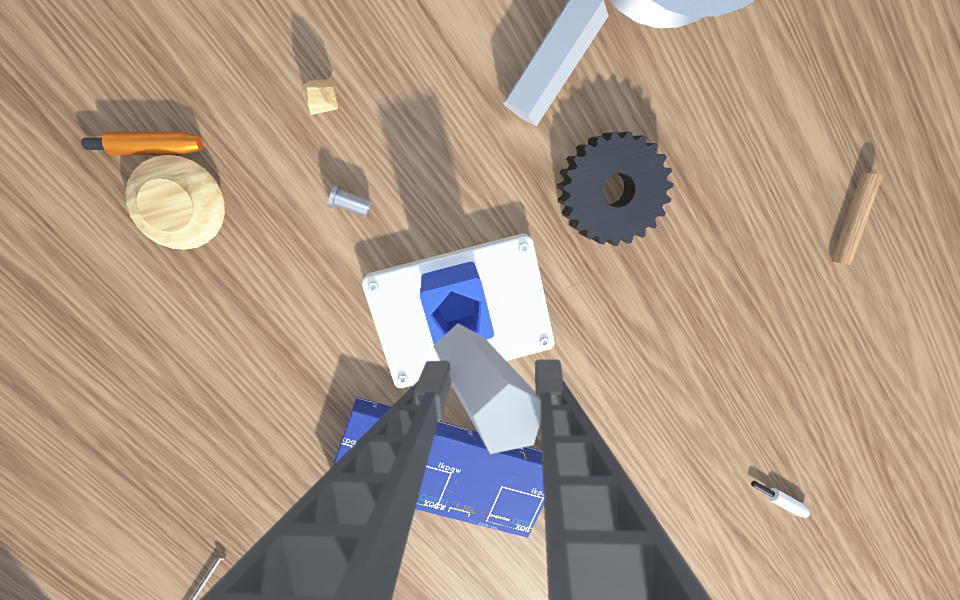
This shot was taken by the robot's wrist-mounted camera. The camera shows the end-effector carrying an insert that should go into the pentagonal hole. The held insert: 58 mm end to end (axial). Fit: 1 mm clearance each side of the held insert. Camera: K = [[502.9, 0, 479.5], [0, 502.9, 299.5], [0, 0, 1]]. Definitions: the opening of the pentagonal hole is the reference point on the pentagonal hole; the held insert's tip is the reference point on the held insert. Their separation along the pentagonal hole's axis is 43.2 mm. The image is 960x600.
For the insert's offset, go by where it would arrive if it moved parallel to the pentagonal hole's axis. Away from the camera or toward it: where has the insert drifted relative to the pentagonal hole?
Toward it
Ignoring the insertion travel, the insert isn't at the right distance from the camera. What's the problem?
It's too close to the camera.
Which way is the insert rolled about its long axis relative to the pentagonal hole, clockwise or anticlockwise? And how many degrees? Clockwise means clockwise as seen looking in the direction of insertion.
clockwise, 11°
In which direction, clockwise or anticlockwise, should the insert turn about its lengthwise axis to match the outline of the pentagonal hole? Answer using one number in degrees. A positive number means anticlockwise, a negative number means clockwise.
11
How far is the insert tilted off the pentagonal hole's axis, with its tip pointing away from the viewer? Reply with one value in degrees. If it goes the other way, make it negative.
1
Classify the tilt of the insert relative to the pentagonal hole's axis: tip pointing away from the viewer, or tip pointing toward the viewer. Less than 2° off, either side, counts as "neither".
neither
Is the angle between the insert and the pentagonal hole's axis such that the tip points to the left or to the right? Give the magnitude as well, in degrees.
left, 11°
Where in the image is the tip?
(460, 350)
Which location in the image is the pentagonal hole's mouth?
(457, 315)
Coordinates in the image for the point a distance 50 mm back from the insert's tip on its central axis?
(501, 407)
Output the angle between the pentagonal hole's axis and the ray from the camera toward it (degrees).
18°
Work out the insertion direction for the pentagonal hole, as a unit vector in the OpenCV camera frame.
[-0.09, -0.28, 0.95]
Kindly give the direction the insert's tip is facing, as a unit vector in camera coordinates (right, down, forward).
[-0.27, -0.23, 0.94]
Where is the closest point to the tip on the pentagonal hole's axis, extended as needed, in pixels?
(463, 351)
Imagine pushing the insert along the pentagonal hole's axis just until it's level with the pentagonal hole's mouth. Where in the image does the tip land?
(455, 314)
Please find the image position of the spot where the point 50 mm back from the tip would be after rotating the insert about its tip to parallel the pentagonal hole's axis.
(469, 418)
